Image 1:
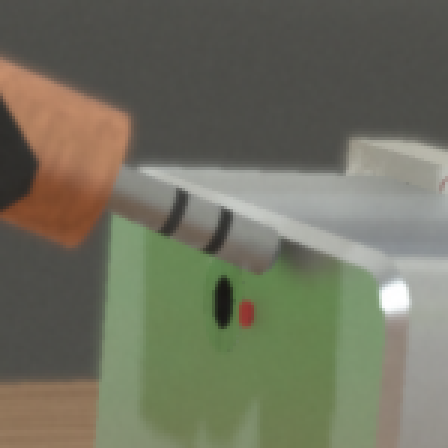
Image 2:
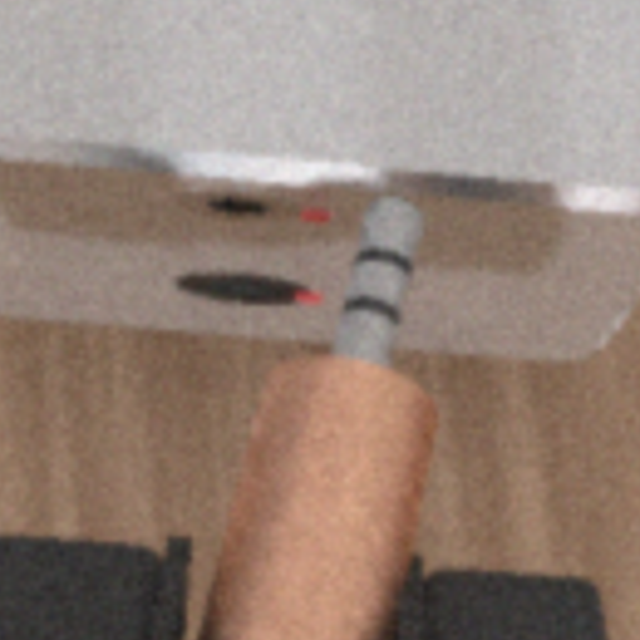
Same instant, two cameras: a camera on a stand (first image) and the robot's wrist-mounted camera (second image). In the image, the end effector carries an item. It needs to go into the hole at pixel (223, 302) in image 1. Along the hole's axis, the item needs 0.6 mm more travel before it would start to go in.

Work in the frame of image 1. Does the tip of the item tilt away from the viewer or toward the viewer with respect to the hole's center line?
Toward

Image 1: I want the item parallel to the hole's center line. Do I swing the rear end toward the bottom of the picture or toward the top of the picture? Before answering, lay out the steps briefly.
Tip at [273, 255]
10 mm back along its center line: [148, 201]
If it were straight, that would be at [142, 251]
The difference has a component of 50.2 px toward the top of the picture
At about 14.24 px/mm, that's 50.2 / 14.24 = 3.5 mm
Its rear end leans asin(3.5 / 10) = 20° that way, so its tip points toward the bottom of the picture
Final answer: Down

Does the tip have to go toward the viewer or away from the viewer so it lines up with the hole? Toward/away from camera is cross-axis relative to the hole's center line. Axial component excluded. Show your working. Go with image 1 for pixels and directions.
Image 1: tip at [273, 255], hole at [223, 302]
Image 2: tip at [396, 208], hole at [238, 205]
Let g be the gap along the axis, d the offset away from image 1's camera, and s the offset downward in image 1
s ≈ -3.5 mm
In image 1 it looks -3.5 mm out along the axis: 0.92 g + 0.39 d = -3.5
In image 2 it looks 9.5 mm across the axis (right is positive): -0.98 d + 0.19 s = 9.5
Solving: g = 0.6 mm, d = -10.4 mm
Final answer: Away
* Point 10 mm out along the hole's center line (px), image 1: [97, 299]
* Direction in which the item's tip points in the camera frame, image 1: [0.87, 0.37, 0.32]
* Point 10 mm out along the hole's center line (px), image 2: [224, 362]
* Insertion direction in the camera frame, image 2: [0.07, -0.97, 0.24]
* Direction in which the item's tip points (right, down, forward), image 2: [0.17, -0.81, 0.55]
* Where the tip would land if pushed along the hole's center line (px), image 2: [397, 198]
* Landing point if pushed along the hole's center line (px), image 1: [281, 255]

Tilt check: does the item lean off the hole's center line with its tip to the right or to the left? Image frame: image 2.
Right

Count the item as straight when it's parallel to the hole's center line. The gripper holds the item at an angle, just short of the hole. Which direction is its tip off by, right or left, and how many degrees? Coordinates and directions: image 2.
Right, 8 degrees
